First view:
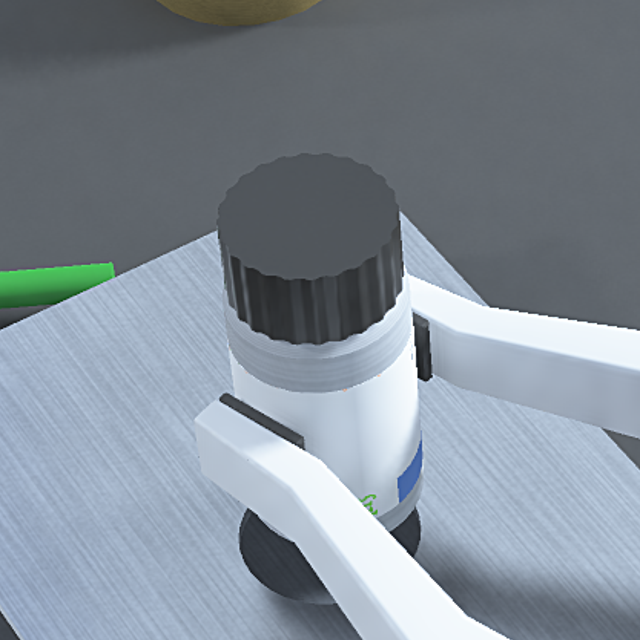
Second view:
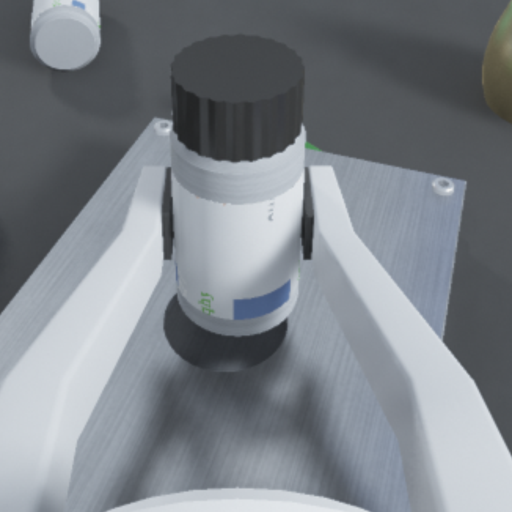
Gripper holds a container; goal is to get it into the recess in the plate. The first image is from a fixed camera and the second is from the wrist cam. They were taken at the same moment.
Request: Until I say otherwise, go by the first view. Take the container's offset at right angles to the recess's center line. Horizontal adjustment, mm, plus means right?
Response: -1.7 mm
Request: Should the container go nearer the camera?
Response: Yes
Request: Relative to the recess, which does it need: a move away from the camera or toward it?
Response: toward
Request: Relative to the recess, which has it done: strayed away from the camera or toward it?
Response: away
